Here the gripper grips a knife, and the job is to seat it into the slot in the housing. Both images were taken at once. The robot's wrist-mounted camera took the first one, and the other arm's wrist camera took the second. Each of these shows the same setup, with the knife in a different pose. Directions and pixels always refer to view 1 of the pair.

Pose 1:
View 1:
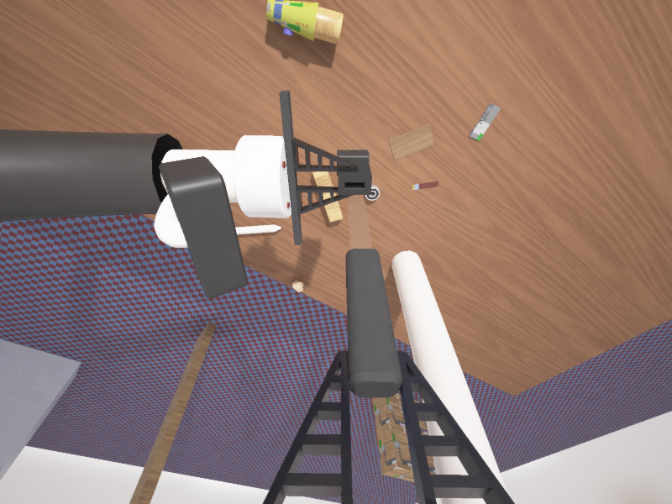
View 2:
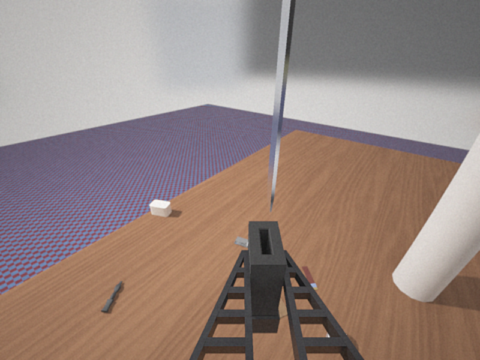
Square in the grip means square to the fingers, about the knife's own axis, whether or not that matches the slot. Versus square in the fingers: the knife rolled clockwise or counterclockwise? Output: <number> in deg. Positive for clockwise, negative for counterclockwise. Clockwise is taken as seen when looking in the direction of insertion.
0.0
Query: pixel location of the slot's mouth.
(354, 185)
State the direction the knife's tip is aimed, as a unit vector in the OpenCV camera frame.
[0.01, -0.58, 0.81]

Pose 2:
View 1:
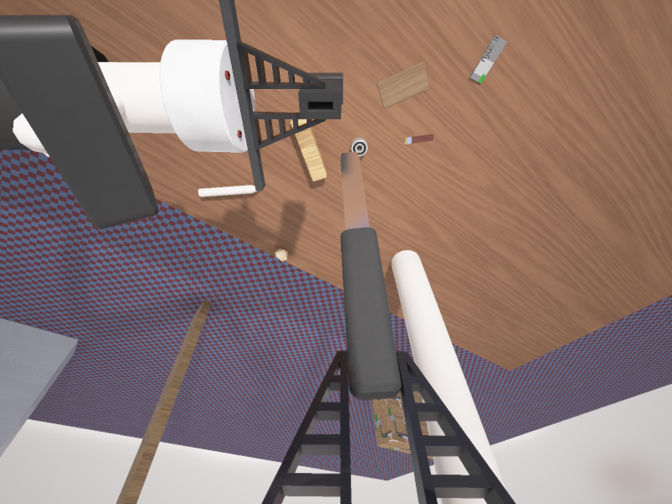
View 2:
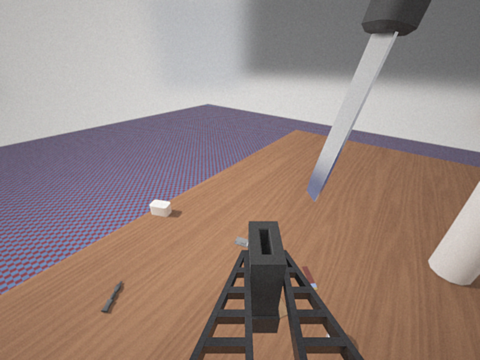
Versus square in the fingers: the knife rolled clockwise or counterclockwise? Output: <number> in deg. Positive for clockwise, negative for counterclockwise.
-6.3
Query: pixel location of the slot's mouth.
(320, 106)
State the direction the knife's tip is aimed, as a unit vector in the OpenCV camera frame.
[-0.03, -0.78, 0.63]

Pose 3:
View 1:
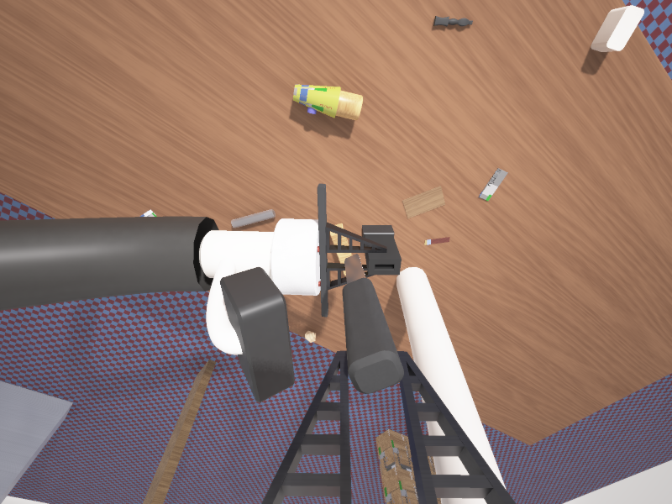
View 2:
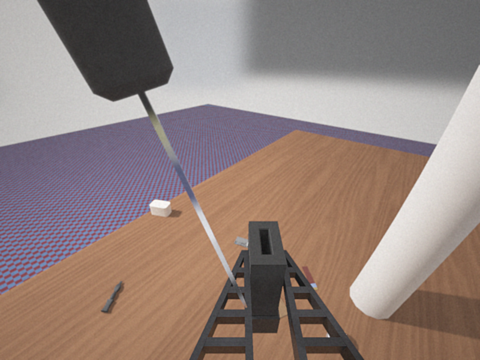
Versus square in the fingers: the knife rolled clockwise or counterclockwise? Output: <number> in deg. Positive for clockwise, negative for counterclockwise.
-23.7
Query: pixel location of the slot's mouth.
(384, 267)
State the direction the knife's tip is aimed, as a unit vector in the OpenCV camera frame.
[-0.01, -0.25, 0.97]
